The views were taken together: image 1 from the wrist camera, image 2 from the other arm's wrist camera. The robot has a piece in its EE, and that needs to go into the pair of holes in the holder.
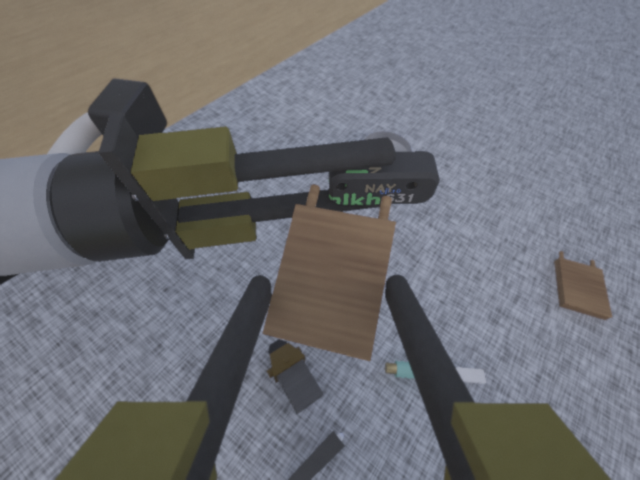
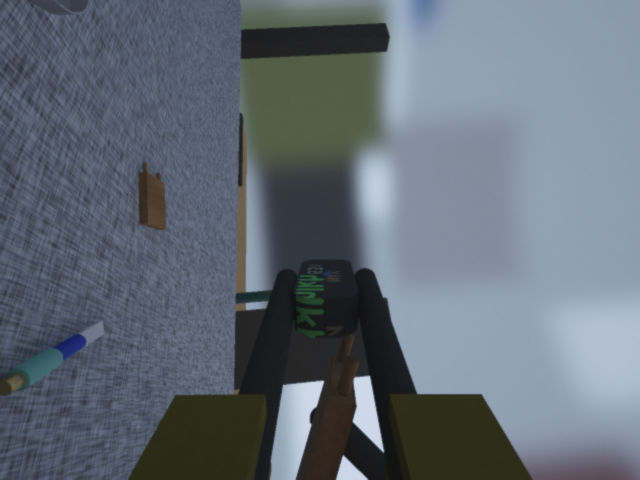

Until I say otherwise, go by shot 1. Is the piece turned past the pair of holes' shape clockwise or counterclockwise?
counterclockwise
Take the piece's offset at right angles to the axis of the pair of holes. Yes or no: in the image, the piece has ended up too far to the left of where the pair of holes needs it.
Yes
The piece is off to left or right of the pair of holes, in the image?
Left
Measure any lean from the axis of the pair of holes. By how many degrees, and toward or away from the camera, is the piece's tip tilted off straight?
15 degrees, toward the camera.
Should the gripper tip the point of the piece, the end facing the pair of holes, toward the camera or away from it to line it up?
Away from it
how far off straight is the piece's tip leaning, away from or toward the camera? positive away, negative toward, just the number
-15°
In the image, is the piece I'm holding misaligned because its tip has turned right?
Yes
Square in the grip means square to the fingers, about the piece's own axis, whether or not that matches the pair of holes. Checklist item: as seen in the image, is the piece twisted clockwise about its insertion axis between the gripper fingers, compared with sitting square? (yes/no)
No
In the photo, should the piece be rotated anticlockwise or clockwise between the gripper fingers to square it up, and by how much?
It should be rotated 6° clockwise between the fingers.
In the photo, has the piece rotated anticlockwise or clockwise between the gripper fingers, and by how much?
It has rotated 6° anticlockwise between the fingers.
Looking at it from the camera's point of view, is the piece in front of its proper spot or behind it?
front
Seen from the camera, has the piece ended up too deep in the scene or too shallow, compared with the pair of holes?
Too shallow
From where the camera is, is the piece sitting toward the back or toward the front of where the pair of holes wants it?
front
